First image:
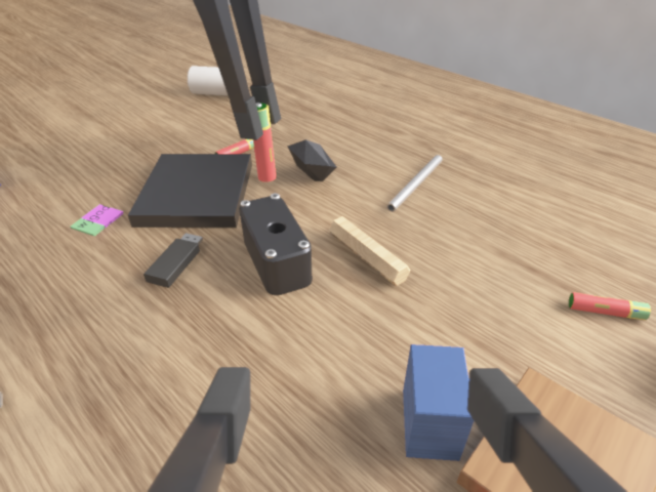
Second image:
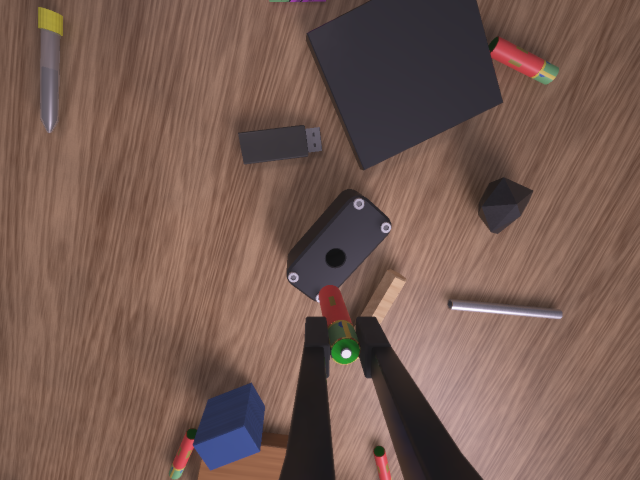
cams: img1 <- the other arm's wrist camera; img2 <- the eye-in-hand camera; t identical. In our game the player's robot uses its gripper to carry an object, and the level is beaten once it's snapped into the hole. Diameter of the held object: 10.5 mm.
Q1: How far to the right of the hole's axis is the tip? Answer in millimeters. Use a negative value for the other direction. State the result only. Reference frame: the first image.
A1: -2.8
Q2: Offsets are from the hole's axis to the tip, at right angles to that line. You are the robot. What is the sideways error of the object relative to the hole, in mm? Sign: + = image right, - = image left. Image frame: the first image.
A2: -2.8 mm
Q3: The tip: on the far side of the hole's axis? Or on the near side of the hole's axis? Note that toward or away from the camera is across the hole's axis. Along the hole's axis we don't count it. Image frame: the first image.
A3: near side
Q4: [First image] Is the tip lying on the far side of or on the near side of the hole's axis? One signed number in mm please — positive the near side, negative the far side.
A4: 8.2
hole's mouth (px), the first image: [276, 227]
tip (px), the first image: [267, 177]
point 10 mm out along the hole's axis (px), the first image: [275, 215]
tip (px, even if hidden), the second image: [329, 295]
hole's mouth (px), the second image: [335, 258]
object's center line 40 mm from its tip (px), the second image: [343, 344]
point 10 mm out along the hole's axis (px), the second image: [337, 264]
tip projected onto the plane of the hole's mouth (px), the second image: [321, 262]
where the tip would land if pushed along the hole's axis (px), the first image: [273, 235]
